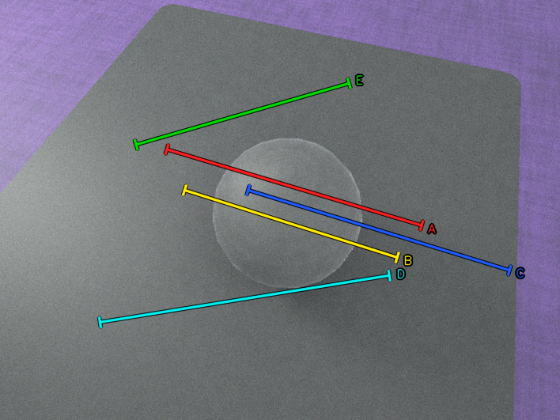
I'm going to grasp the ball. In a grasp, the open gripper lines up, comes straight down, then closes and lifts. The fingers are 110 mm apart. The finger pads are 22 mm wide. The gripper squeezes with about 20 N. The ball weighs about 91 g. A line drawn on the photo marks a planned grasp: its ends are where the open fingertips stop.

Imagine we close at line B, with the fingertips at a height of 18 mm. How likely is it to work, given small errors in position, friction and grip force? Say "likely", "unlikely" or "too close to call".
likely
